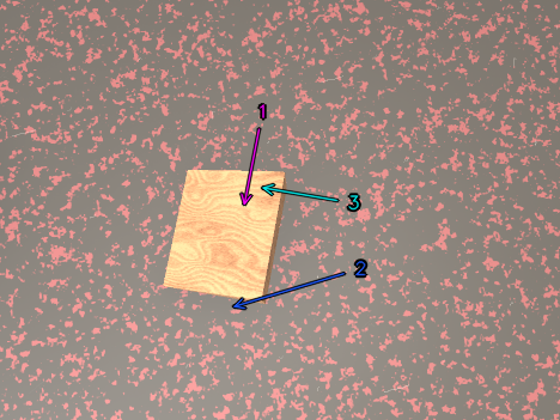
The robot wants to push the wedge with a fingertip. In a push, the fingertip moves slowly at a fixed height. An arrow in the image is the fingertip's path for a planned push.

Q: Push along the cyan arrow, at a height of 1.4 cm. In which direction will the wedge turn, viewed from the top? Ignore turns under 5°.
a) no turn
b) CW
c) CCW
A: c
